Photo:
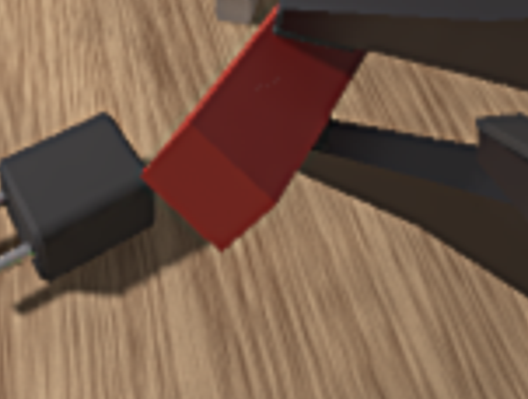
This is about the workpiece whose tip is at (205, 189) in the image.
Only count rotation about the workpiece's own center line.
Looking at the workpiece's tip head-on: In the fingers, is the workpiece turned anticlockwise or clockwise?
clockwise

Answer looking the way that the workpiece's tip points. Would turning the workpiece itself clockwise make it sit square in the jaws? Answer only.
yes

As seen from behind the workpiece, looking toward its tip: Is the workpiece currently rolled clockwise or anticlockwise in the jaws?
anticlockwise

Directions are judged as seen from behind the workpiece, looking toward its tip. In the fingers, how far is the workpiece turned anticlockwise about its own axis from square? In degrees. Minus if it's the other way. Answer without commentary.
24
